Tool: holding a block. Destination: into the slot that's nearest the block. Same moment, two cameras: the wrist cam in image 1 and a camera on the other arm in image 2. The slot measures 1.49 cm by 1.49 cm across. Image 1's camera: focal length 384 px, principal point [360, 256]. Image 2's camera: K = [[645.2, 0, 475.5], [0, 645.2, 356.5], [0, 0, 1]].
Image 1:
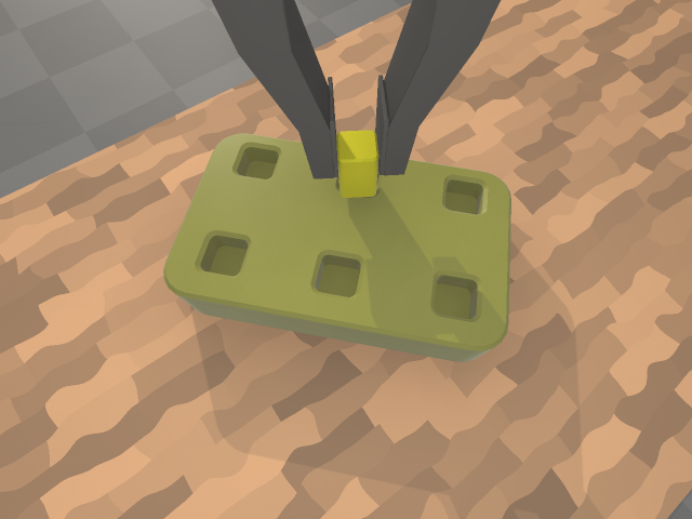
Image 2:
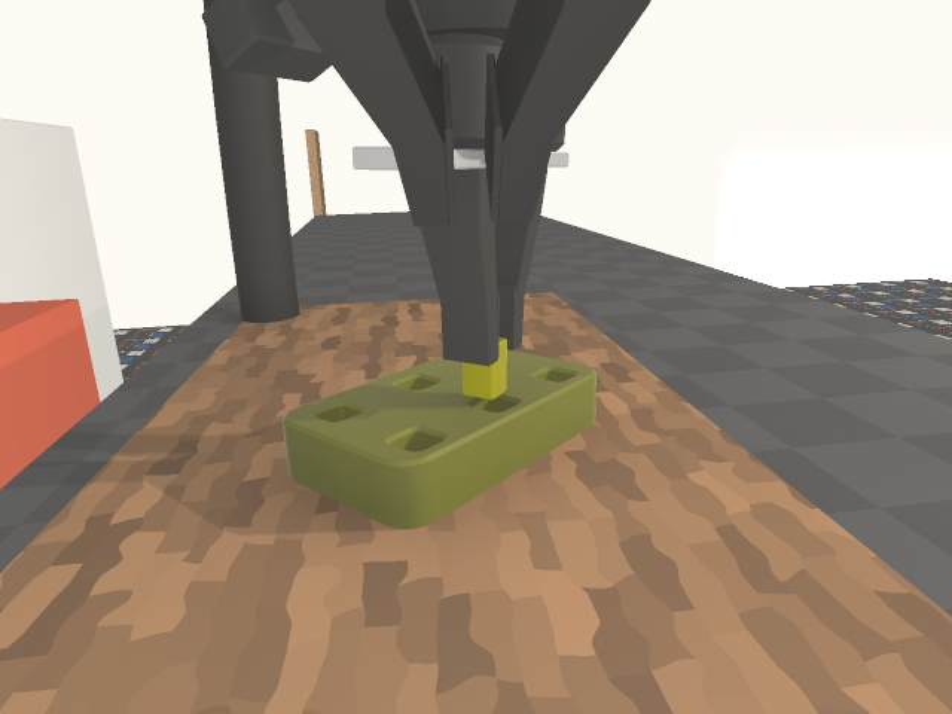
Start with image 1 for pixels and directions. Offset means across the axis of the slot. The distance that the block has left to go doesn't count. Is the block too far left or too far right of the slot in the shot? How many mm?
Left, 1 mm
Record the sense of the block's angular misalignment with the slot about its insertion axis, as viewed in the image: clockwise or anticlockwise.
anticlockwise
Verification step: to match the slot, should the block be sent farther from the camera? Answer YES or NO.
YES
